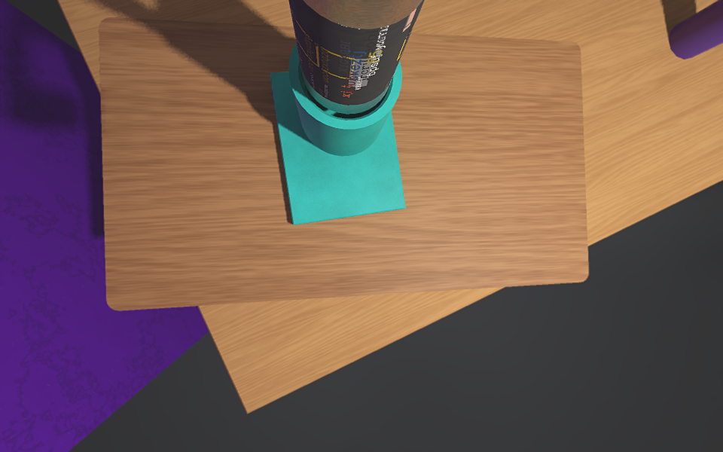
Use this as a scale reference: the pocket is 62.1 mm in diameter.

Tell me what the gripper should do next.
It's lined up and straight, so push it straight in.
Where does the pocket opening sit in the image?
(346, 72)
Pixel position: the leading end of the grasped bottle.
(346, 71)
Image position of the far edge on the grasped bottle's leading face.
(351, 30)
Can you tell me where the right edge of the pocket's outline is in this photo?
(390, 80)
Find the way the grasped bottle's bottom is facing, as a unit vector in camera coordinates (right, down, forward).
[-0.11, 0.01, 0.99]
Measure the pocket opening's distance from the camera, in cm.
21.5 cm
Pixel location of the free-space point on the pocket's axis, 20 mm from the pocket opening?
(348, 54)
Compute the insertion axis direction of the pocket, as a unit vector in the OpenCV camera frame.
[-0.12, 0.01, 0.99]
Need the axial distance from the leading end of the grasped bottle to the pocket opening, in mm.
2.2 mm
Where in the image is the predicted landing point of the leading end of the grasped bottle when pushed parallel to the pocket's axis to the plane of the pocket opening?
(346, 72)
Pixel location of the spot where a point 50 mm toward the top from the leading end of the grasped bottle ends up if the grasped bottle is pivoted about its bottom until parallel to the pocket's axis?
(353, 13)
